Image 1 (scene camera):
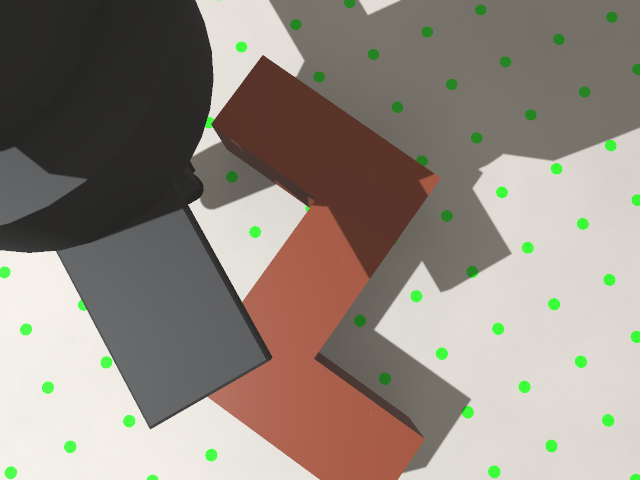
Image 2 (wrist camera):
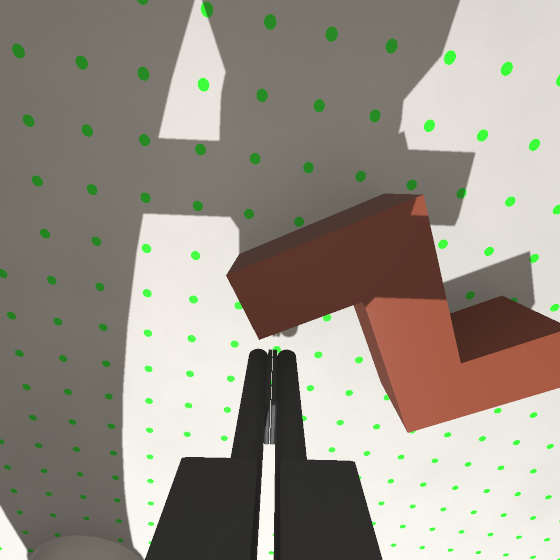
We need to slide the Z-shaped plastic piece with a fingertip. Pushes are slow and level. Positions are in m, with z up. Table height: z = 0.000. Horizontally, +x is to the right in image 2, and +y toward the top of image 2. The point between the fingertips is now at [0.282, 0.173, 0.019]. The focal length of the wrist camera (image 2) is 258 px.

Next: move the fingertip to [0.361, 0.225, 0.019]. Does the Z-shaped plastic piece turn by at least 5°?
Yes

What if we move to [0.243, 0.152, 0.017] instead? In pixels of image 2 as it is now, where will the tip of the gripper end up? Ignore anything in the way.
[194, 399]

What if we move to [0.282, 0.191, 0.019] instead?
[271, 333]

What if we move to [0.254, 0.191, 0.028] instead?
[201, 344]

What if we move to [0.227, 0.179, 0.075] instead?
[47, 493]
